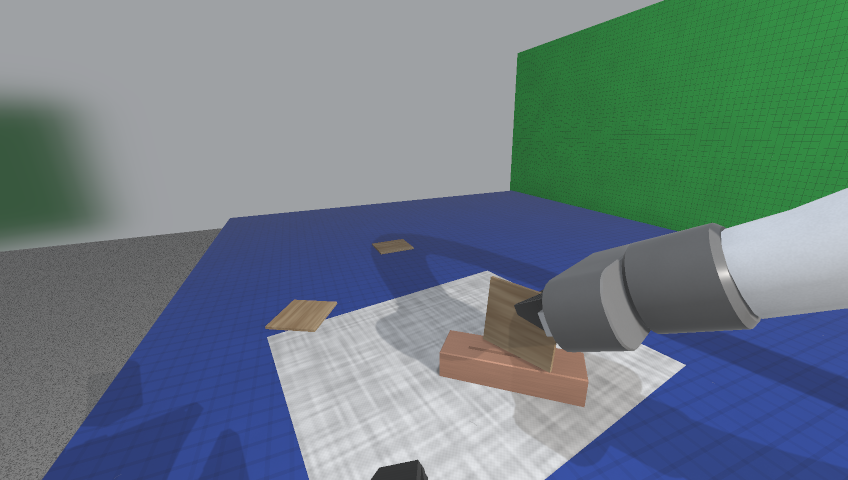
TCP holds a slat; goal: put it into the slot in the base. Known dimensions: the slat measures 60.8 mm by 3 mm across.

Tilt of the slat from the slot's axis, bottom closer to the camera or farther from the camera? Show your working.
Bottom at (514, 354)
50 mm back along its center line: (523, 295)
If it were straight, that would be at (518, 298)
The difference has a component of 3.7 px farther from the camera
At about 0.6 px/mm, that's 3.7 / 0.6 = 6.2 mm
Its rear end leans asin(6.2 / 50) = 7° that way, so its bottom points closer to the camera
=> closer
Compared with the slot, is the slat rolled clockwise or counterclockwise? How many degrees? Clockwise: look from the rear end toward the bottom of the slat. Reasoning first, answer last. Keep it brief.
Across its bottom, its midline runs from (484, 338) to (550, 372)
Matched to the slot, that would run from (477, 345) to (554, 363)
So it's rolled about 28° clockwise
=> 28 degrees clockwise
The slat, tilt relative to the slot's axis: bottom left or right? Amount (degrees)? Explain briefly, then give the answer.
Bottom at (514, 354)
50 mm back along its center line: (523, 295)
If it were straight, that would be at (518, 298)
The difference has a component of 4.6 px right
At about 1.37 px/mm, that's 4.6 / 1.37 = 3.4 mm
Its rear end leans asin(3.4 / 50) = 4° that way, so its bottom points left
=> 4 degrees left
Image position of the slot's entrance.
(505, 354)
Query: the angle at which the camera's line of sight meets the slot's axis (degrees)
54
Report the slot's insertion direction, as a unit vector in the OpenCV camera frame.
[0.02, 0.95, 0.31]
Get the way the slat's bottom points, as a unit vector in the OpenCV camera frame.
[-0.08, 0.97, 0.21]
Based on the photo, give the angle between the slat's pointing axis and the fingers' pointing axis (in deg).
62
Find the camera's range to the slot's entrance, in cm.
29.3 cm
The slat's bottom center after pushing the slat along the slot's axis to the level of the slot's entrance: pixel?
(514, 356)
